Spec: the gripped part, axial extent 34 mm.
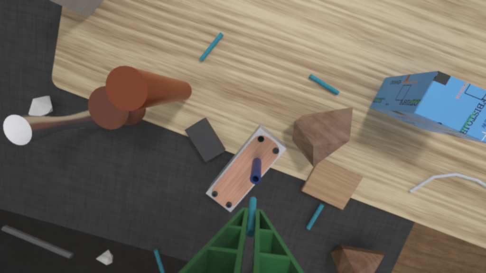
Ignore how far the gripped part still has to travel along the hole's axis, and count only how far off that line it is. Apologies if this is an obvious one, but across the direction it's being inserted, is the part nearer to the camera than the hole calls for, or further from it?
further

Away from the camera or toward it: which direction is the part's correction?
Toward the camera.

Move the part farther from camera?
No
